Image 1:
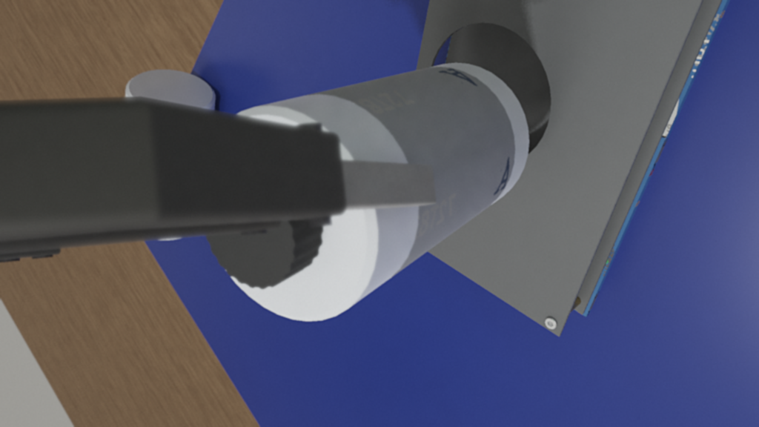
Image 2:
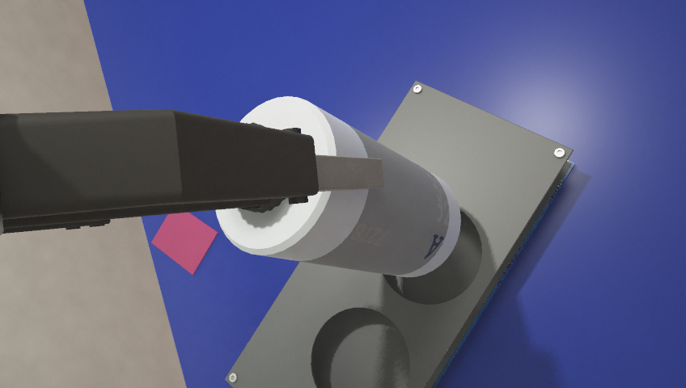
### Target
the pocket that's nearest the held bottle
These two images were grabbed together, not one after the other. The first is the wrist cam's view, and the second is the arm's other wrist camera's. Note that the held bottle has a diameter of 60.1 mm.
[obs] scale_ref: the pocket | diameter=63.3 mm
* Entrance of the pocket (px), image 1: (485, 96)
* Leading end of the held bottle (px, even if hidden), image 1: (459, 137)
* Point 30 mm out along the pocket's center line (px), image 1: (445, 112)
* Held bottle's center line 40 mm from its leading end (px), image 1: (414, 157)
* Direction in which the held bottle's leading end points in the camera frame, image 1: [0.51, -0.28, 0.81]
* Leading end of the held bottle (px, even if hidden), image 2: (410, 223)
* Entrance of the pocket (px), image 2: (428, 251)
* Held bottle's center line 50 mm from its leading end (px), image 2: (363, 206)
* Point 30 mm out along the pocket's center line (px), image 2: (416, 242)
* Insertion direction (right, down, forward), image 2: [0.37, 0.26, 0.89]
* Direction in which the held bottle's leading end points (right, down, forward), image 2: [0.56, 0.21, 0.80]
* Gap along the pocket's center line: 29.0 mm
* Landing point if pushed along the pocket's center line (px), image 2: (422, 233)
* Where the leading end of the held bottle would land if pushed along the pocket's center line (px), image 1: (498, 119)
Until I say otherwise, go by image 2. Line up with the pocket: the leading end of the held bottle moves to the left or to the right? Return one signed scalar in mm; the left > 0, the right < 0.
-2.9
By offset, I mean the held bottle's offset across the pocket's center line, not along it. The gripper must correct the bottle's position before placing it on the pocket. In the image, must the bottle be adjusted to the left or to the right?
To the right
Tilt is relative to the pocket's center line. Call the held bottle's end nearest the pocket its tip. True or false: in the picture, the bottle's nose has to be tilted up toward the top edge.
False
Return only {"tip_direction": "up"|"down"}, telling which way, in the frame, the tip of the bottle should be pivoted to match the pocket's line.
{"tip_direction": "down"}
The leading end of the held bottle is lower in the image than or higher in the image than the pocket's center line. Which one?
Higher
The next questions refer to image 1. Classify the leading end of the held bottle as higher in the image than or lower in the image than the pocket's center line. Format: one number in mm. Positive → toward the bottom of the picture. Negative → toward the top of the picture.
11.5
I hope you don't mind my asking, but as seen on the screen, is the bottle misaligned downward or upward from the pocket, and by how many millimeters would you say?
Downward, 11.5 mm
